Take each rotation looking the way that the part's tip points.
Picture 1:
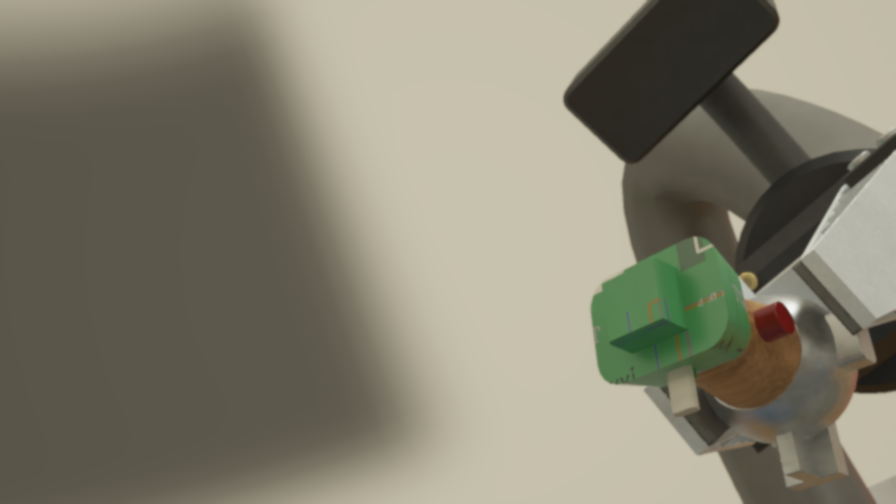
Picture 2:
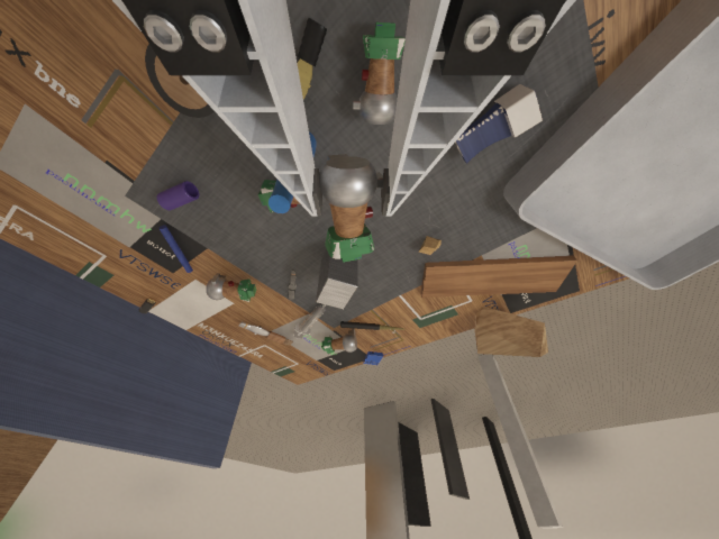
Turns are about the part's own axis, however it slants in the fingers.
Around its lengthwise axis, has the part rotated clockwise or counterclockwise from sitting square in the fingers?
counterclockwise
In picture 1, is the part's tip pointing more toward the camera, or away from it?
toward
